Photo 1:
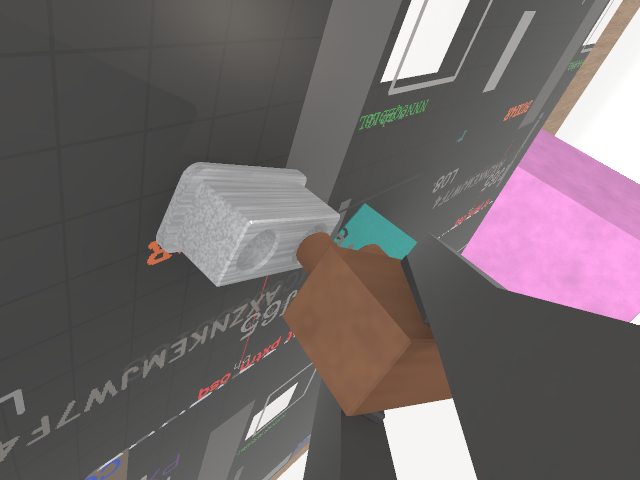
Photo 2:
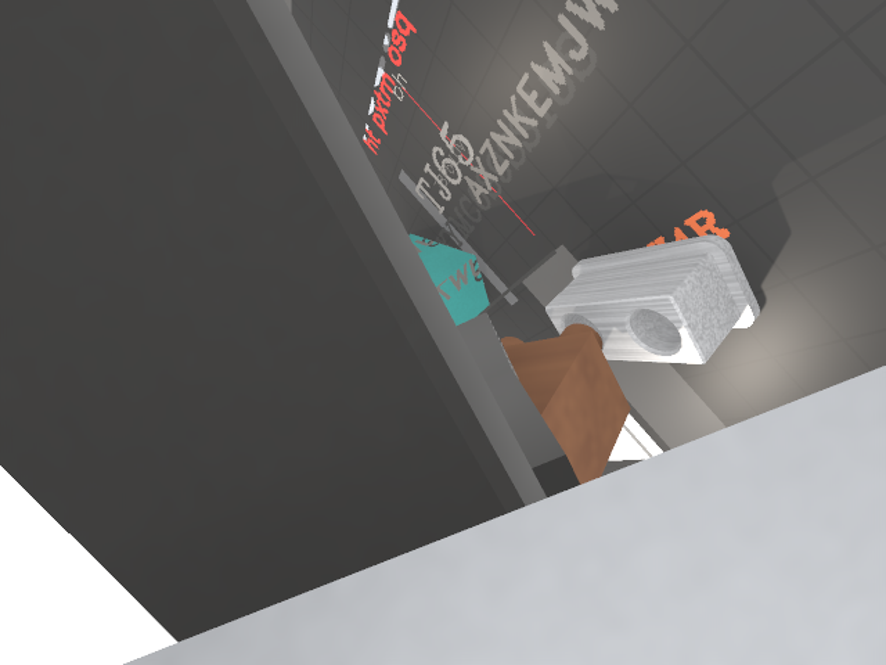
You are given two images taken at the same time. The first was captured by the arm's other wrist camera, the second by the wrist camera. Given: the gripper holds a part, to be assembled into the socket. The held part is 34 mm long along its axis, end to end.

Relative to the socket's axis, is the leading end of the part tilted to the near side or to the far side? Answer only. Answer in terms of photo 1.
far side
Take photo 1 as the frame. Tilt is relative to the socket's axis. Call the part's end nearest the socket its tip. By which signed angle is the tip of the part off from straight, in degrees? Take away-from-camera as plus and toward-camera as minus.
+15.6°
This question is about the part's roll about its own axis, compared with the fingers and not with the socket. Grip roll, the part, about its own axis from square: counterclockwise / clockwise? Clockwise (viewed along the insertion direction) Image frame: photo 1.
counterclockwise
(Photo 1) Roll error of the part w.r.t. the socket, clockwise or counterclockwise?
clockwise
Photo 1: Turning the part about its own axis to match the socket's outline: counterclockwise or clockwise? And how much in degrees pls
2.7° counterclockwise
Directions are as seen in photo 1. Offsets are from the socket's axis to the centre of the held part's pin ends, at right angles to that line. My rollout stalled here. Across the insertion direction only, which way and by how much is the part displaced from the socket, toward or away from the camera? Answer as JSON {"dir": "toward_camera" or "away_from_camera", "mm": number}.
{"dir": "away_from_camera", "mm": 14}
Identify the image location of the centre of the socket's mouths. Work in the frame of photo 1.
[286, 247]
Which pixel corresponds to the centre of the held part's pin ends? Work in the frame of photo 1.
[339, 251]
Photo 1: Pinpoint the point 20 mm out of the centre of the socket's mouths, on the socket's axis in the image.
[364, 315]
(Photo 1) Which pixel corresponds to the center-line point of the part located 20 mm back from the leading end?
[395, 317]
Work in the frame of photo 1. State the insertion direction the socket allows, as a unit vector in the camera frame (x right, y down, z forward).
[-0.71, -0.59, 0.39]
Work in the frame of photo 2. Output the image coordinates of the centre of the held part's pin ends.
[547, 344]
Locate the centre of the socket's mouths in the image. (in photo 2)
[614, 333]
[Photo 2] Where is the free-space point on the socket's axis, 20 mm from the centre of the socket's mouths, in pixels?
[548, 404]
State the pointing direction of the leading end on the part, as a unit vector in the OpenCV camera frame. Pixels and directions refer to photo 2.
[0.53, -0.55, 0.65]
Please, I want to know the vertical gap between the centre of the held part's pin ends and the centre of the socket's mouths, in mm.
4
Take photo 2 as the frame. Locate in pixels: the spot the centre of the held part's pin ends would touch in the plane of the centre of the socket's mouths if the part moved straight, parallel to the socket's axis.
[558, 333]
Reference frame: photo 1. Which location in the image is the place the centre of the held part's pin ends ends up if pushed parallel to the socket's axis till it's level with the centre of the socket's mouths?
[327, 241]
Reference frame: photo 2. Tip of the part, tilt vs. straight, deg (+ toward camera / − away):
-16.3°
